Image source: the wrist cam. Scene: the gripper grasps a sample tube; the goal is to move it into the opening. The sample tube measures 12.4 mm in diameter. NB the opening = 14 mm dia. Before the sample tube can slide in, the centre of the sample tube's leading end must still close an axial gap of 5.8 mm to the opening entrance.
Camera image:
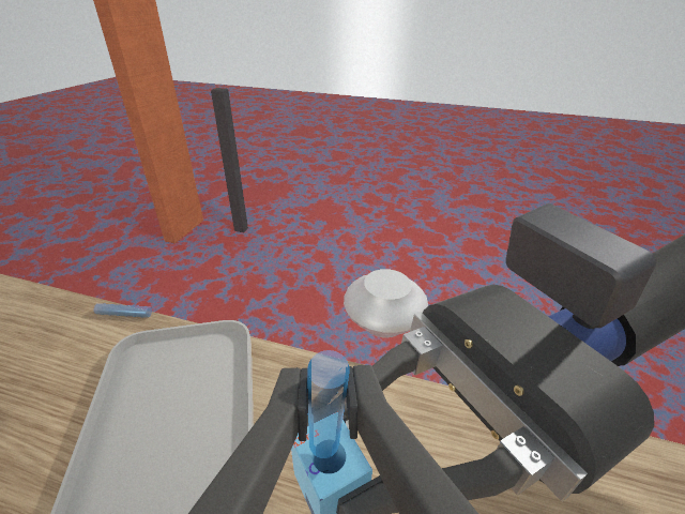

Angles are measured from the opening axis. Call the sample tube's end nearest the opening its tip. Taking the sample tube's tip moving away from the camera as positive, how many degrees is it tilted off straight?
10°
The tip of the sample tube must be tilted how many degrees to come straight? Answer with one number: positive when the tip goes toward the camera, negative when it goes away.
+10°
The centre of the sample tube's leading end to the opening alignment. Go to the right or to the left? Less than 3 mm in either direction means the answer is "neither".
neither
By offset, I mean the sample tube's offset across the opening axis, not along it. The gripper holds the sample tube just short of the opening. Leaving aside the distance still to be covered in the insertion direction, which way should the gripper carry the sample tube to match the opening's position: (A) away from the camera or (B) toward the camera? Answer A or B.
B
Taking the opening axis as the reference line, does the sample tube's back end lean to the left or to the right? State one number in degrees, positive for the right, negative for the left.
2
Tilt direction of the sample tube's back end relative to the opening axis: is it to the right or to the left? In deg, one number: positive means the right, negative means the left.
2
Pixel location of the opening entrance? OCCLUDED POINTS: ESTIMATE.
(329, 456)
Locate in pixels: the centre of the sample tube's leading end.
(324, 442)
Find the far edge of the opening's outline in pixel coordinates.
(328, 439)
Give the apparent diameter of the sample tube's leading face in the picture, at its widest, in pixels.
29
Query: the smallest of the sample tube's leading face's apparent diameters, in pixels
27
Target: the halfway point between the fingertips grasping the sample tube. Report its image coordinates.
(327, 381)
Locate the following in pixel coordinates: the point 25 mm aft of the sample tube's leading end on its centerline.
(325, 417)
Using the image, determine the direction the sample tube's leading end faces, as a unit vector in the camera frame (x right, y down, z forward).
[-0.06, 0.71, 0.70]
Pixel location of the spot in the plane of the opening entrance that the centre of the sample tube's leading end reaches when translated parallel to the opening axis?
(324, 450)
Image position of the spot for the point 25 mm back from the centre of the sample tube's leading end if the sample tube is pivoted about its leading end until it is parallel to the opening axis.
(322, 407)
